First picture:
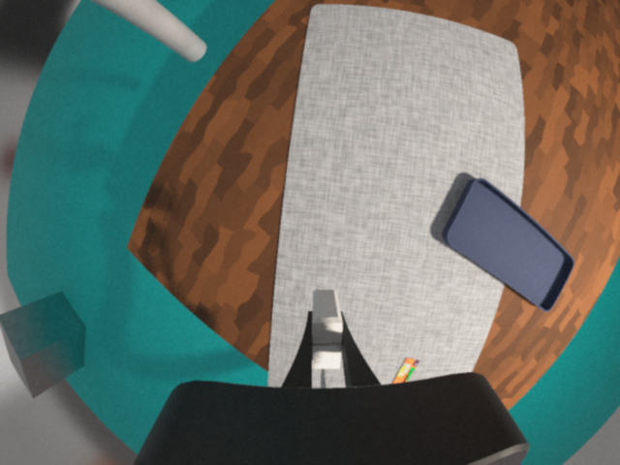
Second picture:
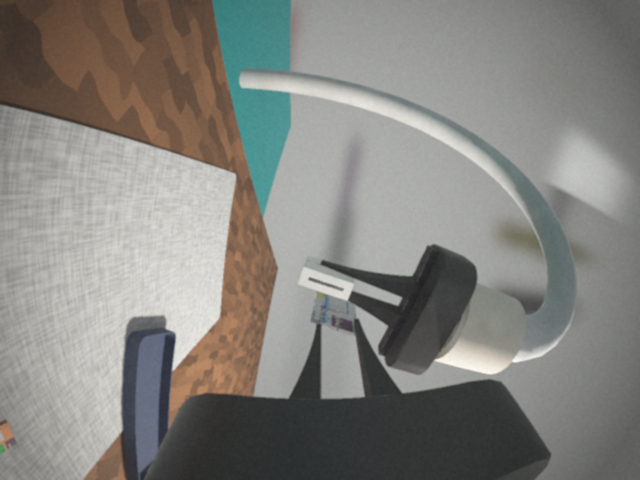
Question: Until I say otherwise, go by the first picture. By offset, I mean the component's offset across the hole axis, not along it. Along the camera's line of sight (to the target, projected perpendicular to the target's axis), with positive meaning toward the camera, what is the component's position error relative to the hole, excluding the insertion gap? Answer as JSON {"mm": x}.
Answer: {"mm": 6.8}

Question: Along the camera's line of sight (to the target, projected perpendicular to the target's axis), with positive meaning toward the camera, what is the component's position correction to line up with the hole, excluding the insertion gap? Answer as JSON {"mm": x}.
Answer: {"mm": -6.8}

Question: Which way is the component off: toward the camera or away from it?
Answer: Toward the camera, 6.8 mm.
